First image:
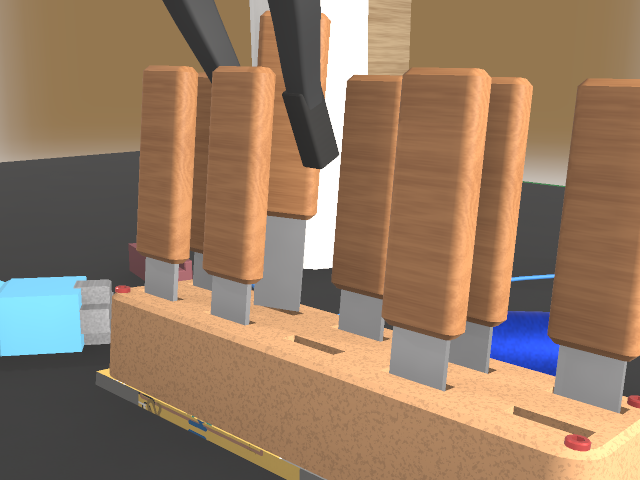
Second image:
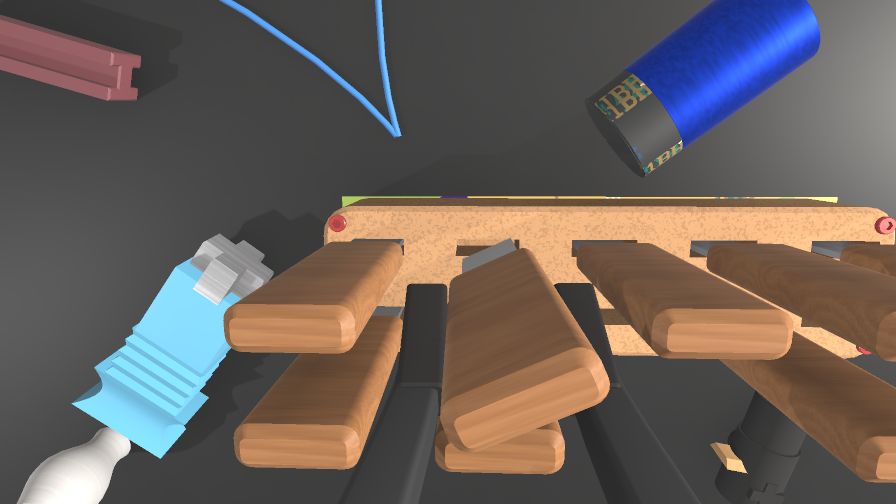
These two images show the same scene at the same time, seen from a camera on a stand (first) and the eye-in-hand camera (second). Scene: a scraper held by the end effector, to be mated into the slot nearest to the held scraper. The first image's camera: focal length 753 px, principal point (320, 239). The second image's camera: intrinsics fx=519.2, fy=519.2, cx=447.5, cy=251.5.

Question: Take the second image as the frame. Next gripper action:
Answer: Twist the scraper 24.6° clockwise, as seen from its rear end. Then push it straight in.
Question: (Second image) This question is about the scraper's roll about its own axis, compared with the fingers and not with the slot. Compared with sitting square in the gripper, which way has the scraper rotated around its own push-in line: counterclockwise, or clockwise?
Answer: It has rotated counterclockwise, by 24.2 degrees.
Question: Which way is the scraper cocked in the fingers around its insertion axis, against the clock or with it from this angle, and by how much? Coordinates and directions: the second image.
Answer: Against the clock, 24.2°
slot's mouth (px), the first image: (277, 308)
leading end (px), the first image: (276, 307)
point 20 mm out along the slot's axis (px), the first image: (281, 253)
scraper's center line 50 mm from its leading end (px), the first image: (285, 169)
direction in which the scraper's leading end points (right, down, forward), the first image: [-0.07, 0.98, 0.18]
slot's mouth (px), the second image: (487, 247)
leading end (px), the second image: (487, 249)
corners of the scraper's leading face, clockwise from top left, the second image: (462, 259), (510, 237), (511, 240), (463, 261)
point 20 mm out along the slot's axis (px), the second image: (489, 260)
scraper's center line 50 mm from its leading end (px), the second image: (497, 294)
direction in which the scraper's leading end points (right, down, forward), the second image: [0.02, -0.21, 0.98]
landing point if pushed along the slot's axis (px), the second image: (487, 249)
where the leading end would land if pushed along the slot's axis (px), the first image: (276, 308)
